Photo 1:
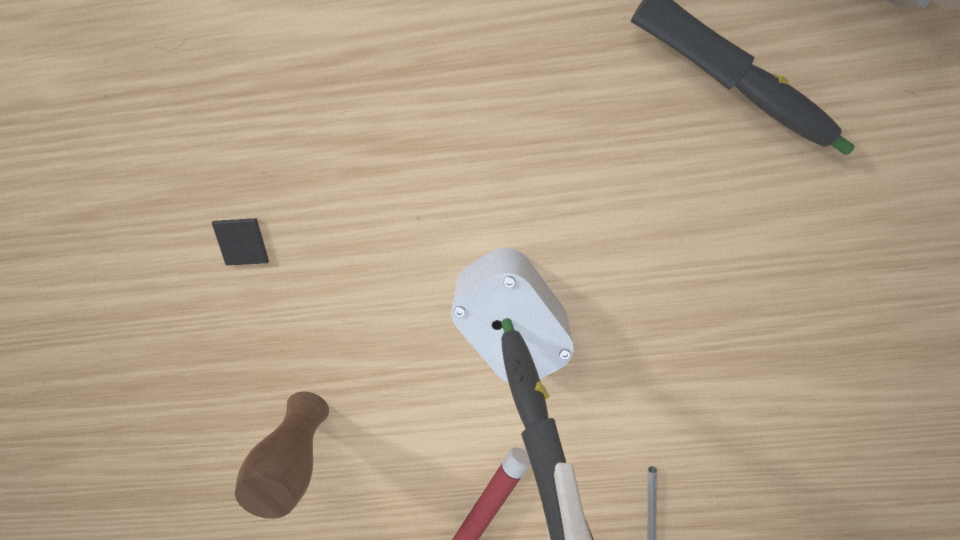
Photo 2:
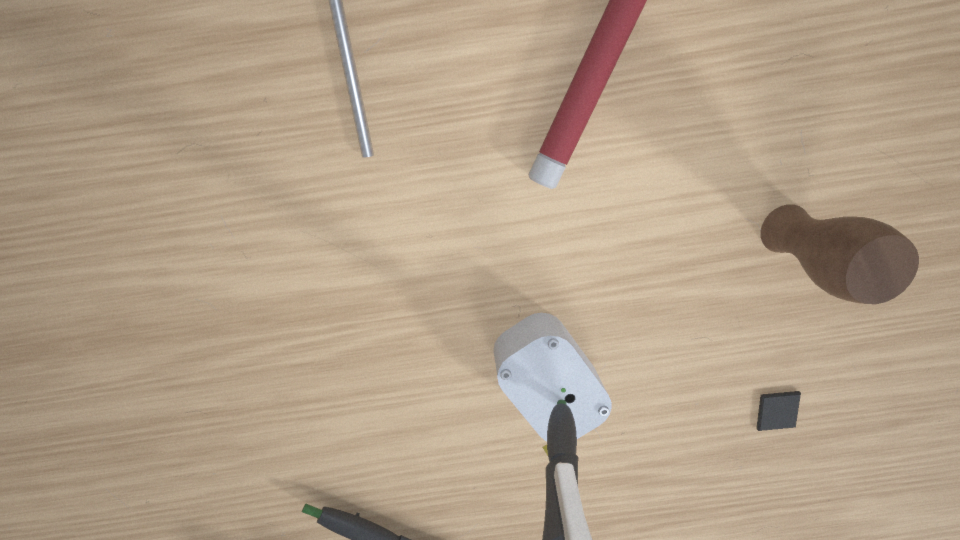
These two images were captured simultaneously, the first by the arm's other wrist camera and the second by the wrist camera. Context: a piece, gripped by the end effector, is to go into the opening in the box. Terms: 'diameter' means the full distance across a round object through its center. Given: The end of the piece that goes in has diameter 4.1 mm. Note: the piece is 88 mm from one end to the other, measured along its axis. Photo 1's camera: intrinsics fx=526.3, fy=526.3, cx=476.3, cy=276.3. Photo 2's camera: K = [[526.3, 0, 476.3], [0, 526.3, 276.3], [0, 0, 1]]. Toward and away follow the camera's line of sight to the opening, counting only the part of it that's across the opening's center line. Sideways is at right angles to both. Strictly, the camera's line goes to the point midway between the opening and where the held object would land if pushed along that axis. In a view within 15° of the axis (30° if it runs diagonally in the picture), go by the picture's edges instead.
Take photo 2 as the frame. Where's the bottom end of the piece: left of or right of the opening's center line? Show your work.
Tip at [561, 403], opening at [570, 398]
Gap along the axis ≈ 0.6 mm
Pushed straight in, it lands at [561, 402]
Its miss has a component of 9.6 px left
Scale that way ≈ 2.44 px/mm
Offset = 9.6 / 2.44 = 3.9 mm
Answer: Left
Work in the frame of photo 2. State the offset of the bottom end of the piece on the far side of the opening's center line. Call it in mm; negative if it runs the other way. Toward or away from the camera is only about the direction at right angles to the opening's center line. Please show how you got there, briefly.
Photo 2: tip at [561, 403], opening at [570, 398]
Photo 1: tip at [506, 321], opening at [497, 325]
Let g be the gap along the axis, d the offset away from photo 2's camera, and s the offset to the right in photo 2
s ≈ -3.9 mm
In photo 2 it looks 0.9 mm out along the axis: 0.57 g + 0.82 d + 0.01 s = 0.9
In photo 1 it looks -1.3 mm out along the axis: 0.54 g - 0.79 d + 0.29 s = -1.3
Solving: g = 0.7 mm, d = 0.7 mm
Answer: +0.7
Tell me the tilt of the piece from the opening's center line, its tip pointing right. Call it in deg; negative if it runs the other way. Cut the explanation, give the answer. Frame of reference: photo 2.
+7
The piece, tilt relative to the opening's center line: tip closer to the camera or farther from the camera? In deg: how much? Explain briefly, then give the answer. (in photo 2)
Tip at [561, 403]
50 mm back along its center line: [561, 466]
If it were straight, that would be at [592, 492]
The difference has a component of 29.7 px closer to the camera
At about 2.5 px/mm, that's 29.7 / 2.5 = 11.9 mm
Its tail end leans asin(11.9 / 50) = 14° that way, so its tip points farther from the camera
Answer: Farther, 14°
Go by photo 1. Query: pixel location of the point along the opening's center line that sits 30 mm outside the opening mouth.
[496, 374]
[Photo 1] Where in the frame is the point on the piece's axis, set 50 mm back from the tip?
[539, 431]
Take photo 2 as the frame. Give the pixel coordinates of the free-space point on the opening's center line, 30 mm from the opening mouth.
[587, 445]
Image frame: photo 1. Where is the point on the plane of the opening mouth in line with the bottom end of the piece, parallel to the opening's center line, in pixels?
[506, 320]
